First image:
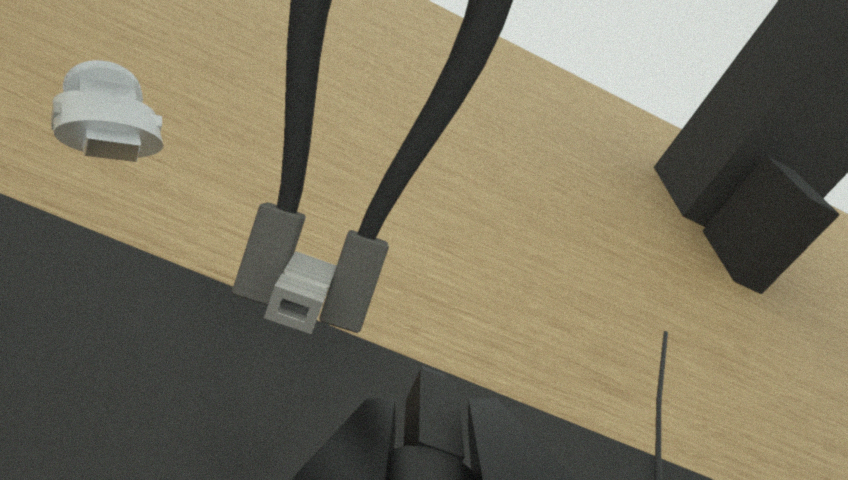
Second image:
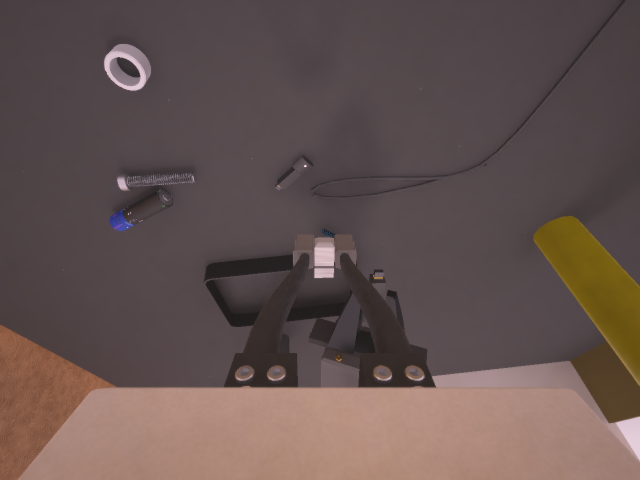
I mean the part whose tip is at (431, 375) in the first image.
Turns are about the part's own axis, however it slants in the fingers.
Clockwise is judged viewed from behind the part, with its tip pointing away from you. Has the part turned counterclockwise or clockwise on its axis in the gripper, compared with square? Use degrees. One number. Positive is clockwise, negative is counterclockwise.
22.6

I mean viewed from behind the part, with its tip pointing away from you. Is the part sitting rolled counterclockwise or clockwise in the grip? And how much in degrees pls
Clockwise, 22.6°

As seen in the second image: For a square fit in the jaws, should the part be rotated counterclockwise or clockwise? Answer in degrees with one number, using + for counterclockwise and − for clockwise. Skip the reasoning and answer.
-22.6
